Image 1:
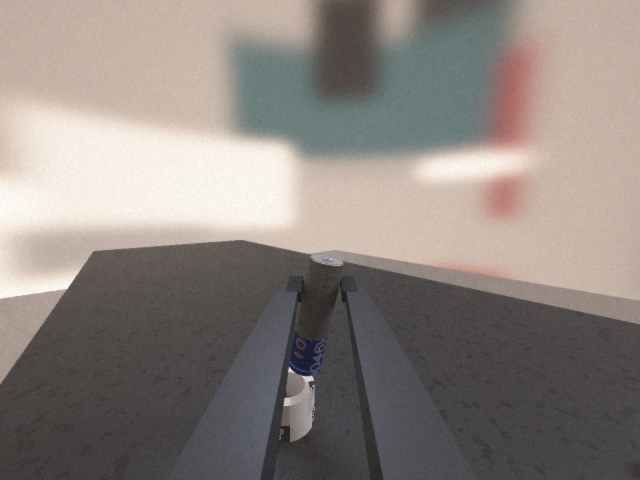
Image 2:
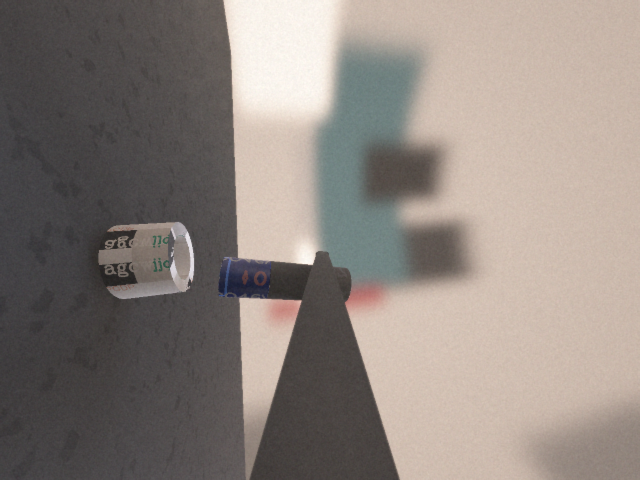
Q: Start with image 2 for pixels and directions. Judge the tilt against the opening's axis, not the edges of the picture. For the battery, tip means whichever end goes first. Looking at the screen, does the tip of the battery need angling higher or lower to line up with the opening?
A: Lower

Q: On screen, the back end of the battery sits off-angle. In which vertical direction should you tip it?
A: Up

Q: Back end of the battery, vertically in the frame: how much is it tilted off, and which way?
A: 11°, down

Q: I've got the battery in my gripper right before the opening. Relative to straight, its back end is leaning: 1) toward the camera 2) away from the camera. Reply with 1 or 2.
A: 2

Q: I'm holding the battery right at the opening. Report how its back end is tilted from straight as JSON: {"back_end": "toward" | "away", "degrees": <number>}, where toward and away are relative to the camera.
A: {"back_end": "away", "degrees": 3}

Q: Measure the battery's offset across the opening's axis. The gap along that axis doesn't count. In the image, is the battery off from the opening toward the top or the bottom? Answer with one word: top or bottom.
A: bottom

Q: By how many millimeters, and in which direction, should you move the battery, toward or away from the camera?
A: 1.6 mm toward the camera

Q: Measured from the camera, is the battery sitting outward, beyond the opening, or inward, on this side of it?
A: Outward
